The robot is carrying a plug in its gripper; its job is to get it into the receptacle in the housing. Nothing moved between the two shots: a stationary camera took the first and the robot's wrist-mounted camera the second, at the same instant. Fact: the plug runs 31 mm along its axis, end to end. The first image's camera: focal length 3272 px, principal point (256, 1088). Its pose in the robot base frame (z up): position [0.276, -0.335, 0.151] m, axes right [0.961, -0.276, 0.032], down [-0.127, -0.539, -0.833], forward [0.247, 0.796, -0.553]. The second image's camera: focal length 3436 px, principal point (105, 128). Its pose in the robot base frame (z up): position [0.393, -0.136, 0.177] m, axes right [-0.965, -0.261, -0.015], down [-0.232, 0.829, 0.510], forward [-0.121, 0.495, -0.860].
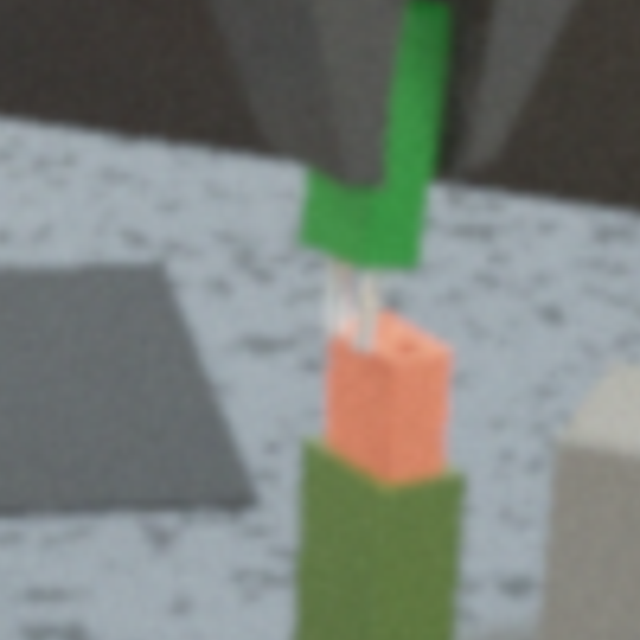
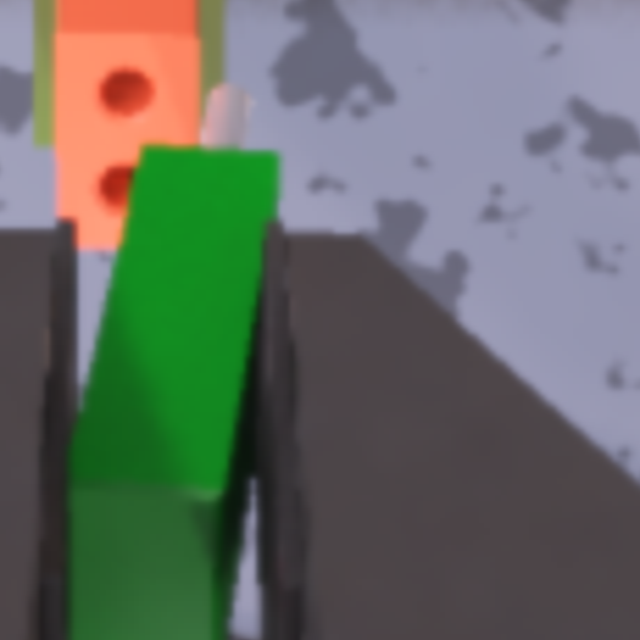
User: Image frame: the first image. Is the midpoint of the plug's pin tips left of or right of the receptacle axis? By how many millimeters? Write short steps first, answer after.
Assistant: Tip at (348, 341), receptacle at (390, 337)
Gap along the axis ≈ 0.5 mm
Pushed straight in, it lands at (348, 345)
Its miss has a component of 41.6 px left
Scale that way ≈ 10.76 px/mm
Offset = 41.6 / 10.76 = 3.9 mm
=> 3.9 mm left

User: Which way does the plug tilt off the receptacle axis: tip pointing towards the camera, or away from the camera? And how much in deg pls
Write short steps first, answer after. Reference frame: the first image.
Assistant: If it were straight, the plug would be seen about 69° from end-on
It's seen about 77° from end-on
Its rear end leans 77 - 69 = 8° away from the camera, so its tip points towards the camera
=> 8° towards

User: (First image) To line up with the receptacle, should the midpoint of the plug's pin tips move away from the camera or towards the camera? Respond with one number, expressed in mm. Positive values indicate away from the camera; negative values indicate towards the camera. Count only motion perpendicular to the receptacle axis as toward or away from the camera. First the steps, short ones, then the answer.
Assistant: The first image: tip at (348, 341), receptacle at (390, 337)
The second image: tip at (228, 148), receptacle at (126, 143)
Let g be the gap along the axis, d the offset away from the first image's camera, and s the offset to the right in the first image
s ≈ -3.9 mm
In the first image it looks -0.5 mm out along the axis: 0.94 g + 0.35 d = -0.5
In the second image it looks 4.7 mm across the axis (right is positive): -0.55 d - 0.84 s = 4.7
Solving: g = 0.4 mm, d = -2.6 mm
=> 2.6

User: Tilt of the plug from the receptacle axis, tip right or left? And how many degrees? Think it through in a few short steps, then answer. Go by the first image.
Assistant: Tip at (348, 341)
10 mm back along its center line: (360, 232)
If it were straight, that would be at (353, 235)
The difference has a component of 7.1 px right
At about 10.99 px/mm, that's 7.1 / 10.99 = 0.6 mm
Its rear end leans asin(0.6 / 10) = 3° that way, so its tip points left
=> 3° left
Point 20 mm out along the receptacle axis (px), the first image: (402, 124)
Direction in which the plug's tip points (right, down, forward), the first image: [-0.10, 0.89, 0.44]
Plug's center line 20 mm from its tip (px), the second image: (175, 423)
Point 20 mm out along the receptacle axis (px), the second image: (121, 392)
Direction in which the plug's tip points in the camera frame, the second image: [0.14, -0.56, 0.81]
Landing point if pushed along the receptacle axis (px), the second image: (228, 142)

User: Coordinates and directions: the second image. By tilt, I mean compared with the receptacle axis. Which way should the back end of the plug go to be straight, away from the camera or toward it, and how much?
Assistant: Toward the camera, 4 degrees.
